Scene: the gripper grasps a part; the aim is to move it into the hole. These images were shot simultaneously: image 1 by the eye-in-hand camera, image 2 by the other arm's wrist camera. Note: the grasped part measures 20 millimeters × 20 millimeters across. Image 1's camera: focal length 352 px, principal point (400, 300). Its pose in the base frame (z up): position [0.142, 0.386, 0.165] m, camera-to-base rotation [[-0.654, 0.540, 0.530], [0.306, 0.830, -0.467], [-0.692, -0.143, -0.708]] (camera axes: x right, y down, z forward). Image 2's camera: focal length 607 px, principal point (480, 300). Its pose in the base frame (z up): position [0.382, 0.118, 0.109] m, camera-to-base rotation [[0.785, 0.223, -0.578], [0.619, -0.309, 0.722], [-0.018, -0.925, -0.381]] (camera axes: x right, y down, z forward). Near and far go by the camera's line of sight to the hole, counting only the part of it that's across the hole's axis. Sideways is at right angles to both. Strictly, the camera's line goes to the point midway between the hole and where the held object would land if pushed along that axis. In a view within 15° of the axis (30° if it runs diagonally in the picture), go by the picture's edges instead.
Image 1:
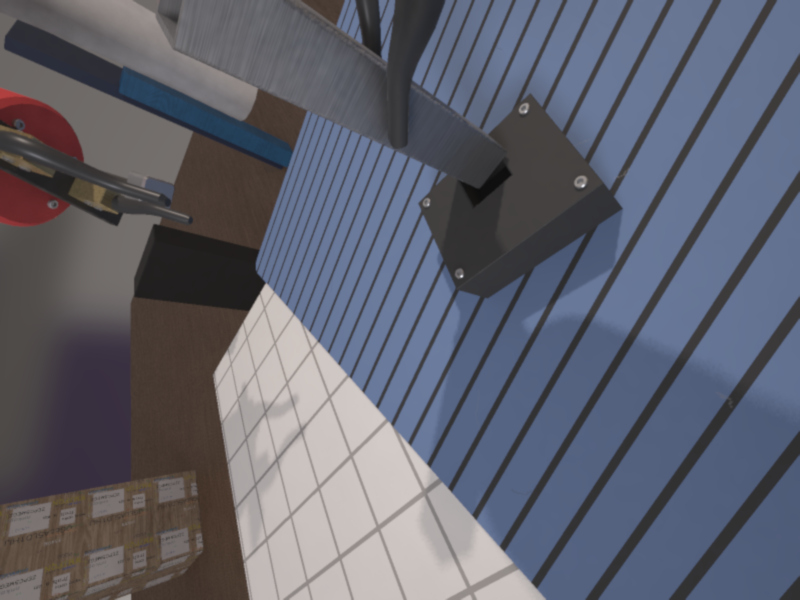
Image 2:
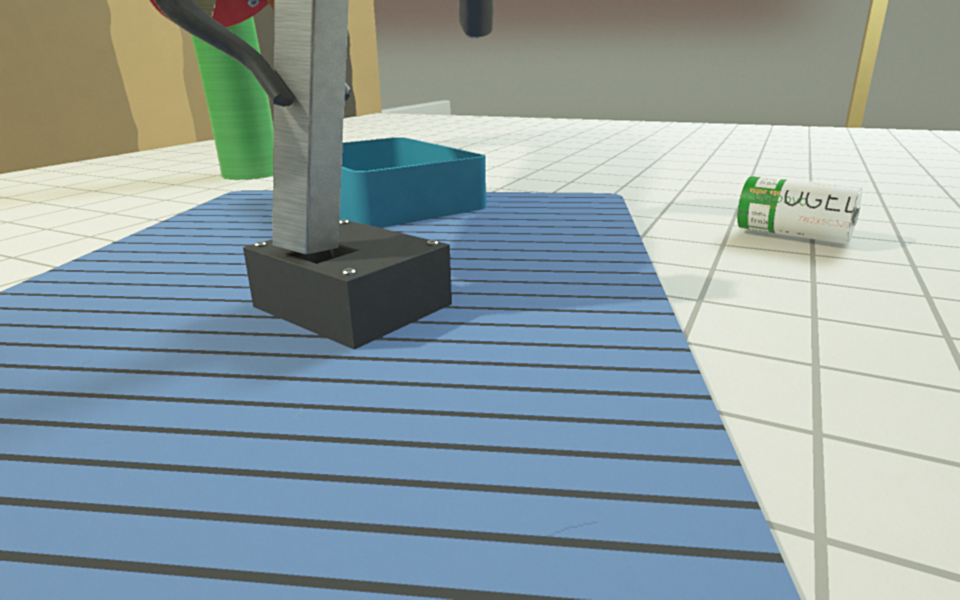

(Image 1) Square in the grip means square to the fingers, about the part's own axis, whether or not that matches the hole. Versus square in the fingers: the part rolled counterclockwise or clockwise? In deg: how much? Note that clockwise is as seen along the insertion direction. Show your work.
Across its tip, its midline runs from (466, 177) to (494, 139)
Square in the fingers, that would run from (464, 174) to (496, 142)
So it's rolled about 11° counterclockwise
Final answer: Counterclockwise, 11 degrees
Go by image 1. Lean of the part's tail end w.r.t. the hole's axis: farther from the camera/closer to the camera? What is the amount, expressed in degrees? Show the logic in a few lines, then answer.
Tip at (479, 159)
50 mm back along its center line: (410, 119)
If it were straight, that would be at (407, 101)
The difference has a component of 10.8 px closer to the camera
At about 1.63 px/mm, that's 10.8 / 1.63 = 6.6 mm
Its tail end leans asin(6.6 / 50) = 8° that way, so its tip points farther from the camera
Final answer: Closer, 8 degrees
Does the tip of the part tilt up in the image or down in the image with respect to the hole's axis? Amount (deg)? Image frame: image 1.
Up, 5 degrees
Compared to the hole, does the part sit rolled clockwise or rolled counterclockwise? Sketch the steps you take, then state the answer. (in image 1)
Across its tip, its midline runs from (466, 177) to (494, 139)
Matched to the hole, that would run from (463, 174) to (496, 142)
So it's rolled about 11° counterclockwise
Final answer: Counterclockwise
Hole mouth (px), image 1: (482, 175)
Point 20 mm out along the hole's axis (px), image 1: (457, 157)
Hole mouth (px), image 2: (322, 251)
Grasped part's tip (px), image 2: (305, 245)
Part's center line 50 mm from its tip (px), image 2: (308, 124)
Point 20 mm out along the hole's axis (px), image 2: (316, 206)
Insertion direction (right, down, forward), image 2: [0.02, 0.92, 0.38]
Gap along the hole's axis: 3.4 mm
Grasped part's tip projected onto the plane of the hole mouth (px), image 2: (306, 253)
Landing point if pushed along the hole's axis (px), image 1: (483, 162)
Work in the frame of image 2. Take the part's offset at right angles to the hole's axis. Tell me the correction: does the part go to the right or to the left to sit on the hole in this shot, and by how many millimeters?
To the right, 6.5 millimeters
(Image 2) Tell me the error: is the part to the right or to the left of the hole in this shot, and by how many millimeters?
To the left, 6.5 millimeters
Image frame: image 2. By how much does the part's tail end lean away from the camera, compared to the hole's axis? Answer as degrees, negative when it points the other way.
3
